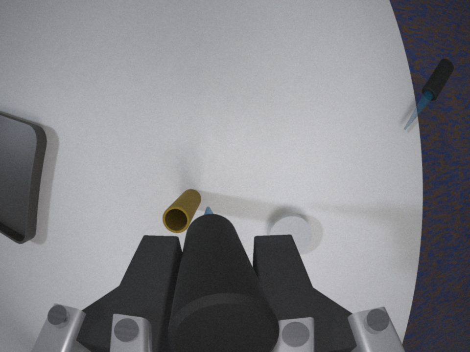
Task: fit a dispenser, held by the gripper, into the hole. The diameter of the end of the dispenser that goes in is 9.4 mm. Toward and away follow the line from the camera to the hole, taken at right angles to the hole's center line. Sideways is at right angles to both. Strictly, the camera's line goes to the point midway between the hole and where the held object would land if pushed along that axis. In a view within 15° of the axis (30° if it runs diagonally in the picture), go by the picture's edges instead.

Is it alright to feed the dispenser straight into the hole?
Not yet. Swing the dispenser's back end 4° left and 4° away from the camera, pivoting on its tip. Move the dispenser 12 mm left and 14 mm away from the camera. Then slide it straight in.
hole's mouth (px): [175, 219]
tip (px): [208, 208]
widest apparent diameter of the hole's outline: 23 px
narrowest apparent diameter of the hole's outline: 21 px
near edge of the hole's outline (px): [181, 210]
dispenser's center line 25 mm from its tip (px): [209, 220]
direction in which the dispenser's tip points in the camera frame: [-0.13, -0.08, 0.99]
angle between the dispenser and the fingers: 30°
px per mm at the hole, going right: 1.9
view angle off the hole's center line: 20°
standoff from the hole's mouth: 2 mm
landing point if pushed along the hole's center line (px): [208, 207]
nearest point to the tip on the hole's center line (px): [175, 221]
